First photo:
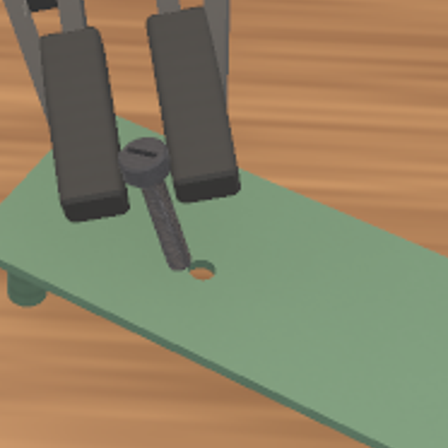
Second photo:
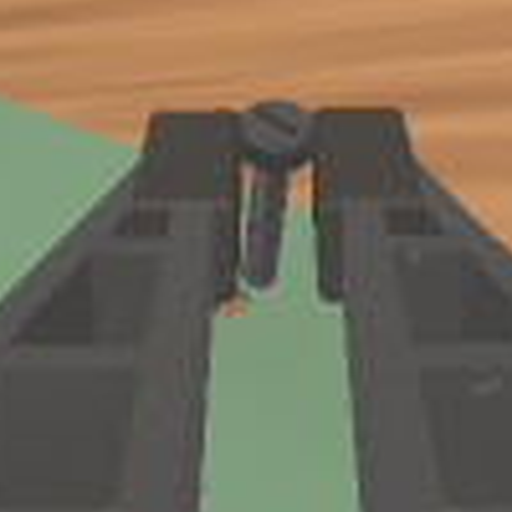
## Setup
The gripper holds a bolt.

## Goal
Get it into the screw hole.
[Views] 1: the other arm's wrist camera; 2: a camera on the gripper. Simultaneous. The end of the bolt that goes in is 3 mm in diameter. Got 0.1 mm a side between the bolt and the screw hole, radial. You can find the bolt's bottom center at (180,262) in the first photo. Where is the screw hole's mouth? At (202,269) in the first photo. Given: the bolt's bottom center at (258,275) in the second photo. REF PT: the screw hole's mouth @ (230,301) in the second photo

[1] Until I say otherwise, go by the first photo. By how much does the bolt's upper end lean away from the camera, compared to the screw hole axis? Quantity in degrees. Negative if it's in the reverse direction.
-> 0
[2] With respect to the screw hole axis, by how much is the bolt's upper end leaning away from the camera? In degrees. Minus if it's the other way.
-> 0
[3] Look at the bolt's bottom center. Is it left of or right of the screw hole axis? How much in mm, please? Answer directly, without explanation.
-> Left, 3 mm
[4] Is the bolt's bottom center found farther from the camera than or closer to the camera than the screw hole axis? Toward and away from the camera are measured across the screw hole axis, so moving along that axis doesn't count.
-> Closer
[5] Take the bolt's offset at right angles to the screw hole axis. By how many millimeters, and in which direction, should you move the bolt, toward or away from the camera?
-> 1 mm away from the camera
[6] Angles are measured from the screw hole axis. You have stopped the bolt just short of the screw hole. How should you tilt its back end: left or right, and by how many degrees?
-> Right, 18°
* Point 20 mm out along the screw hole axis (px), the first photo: (215,147)
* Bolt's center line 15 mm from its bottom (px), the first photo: (148,171)
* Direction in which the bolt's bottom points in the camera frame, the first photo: [0.30, 0.72, 0.62]
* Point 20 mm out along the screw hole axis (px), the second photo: (171,127)
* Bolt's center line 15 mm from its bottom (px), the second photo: (274,149)
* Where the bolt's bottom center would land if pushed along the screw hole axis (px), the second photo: (263,291)
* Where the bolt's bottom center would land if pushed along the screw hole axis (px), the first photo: (178,274)
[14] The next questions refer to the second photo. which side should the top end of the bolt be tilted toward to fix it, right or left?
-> left
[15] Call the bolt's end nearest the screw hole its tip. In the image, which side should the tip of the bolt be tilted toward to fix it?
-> Right
